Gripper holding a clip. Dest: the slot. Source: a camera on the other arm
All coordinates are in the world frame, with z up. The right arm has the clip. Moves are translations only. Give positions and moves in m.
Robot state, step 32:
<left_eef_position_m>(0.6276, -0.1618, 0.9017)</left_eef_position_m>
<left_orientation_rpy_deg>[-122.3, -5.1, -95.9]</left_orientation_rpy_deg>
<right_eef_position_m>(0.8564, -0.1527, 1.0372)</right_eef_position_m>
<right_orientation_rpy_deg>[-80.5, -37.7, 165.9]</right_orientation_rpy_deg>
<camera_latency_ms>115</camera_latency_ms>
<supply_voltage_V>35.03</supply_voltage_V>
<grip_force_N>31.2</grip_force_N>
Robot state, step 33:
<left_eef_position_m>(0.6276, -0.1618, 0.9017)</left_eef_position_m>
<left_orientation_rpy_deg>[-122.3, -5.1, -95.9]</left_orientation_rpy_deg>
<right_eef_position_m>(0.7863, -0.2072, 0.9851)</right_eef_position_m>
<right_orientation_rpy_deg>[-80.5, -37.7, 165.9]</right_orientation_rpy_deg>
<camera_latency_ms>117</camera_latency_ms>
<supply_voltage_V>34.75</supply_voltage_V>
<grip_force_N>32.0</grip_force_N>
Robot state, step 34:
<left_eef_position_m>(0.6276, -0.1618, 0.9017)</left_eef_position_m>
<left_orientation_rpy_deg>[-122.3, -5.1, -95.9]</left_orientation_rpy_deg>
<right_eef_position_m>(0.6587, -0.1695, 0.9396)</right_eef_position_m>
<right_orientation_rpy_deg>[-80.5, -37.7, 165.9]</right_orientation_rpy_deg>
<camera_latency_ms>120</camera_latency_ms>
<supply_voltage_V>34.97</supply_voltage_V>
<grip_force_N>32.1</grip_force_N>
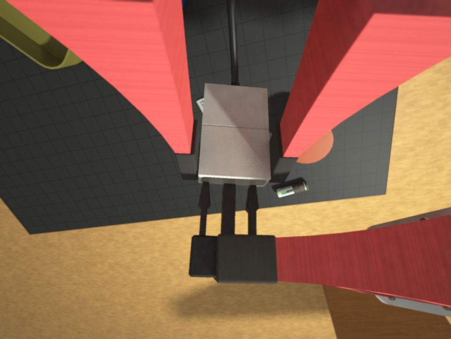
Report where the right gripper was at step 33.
(0.7863, -0.2072, 0.9851)

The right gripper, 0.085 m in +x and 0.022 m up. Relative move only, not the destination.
(0.0850, 0.0000, 0.0220)
